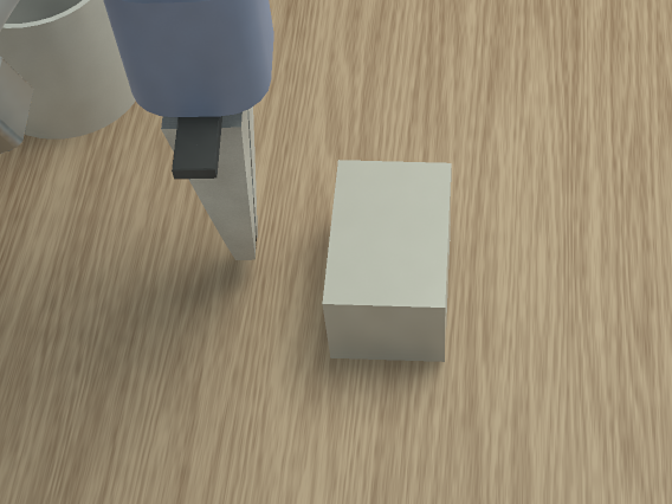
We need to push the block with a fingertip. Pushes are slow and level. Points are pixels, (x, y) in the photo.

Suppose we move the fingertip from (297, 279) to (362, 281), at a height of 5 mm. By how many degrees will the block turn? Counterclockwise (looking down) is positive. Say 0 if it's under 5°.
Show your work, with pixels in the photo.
In the photo, it goes mostly right.
The center of mass is at (391, 260). Projected to the push's height, it's at (392, 282).
The push's line passes through the center of mass.
Pushing right, through the center of mass, slides it with almost no turn.
Answer: 0
